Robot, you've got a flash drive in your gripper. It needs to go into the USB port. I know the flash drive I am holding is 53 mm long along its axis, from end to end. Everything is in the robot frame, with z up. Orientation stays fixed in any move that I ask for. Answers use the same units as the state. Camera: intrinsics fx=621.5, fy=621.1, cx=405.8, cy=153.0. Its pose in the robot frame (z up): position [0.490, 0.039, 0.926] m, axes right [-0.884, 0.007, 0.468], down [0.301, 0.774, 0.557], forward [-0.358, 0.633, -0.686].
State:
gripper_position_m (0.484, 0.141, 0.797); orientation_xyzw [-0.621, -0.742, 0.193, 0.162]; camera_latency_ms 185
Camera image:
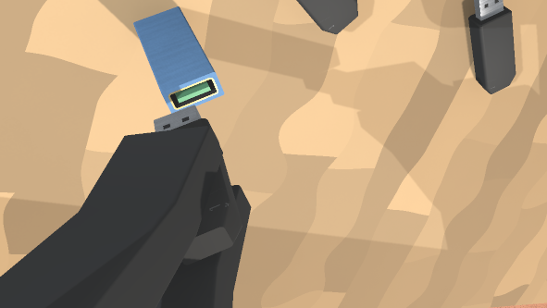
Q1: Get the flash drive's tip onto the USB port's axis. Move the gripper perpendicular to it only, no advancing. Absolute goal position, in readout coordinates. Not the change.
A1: (0.477, 0.138, 0.797)
